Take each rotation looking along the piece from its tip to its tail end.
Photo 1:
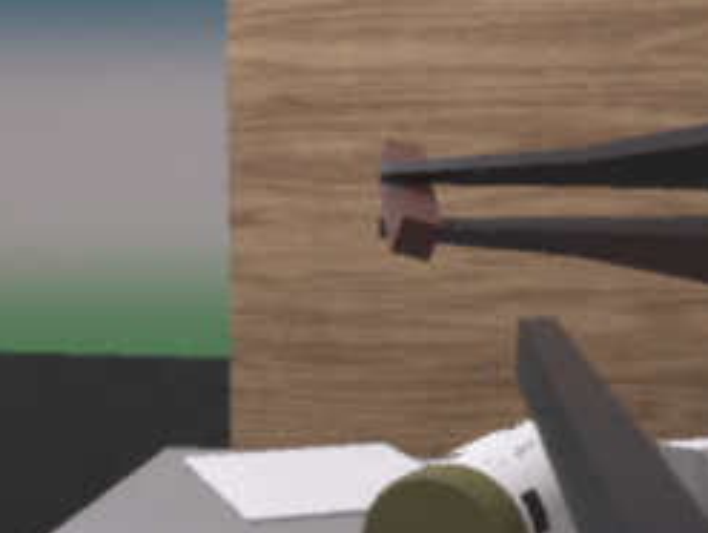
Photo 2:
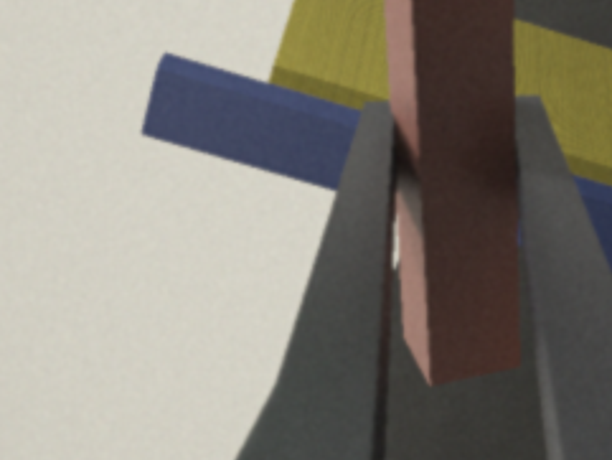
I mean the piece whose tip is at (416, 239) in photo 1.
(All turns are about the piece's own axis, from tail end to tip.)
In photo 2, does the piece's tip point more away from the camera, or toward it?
Away
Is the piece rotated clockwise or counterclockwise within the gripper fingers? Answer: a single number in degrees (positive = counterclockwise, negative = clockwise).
-17
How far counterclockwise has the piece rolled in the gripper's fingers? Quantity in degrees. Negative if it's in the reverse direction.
-17
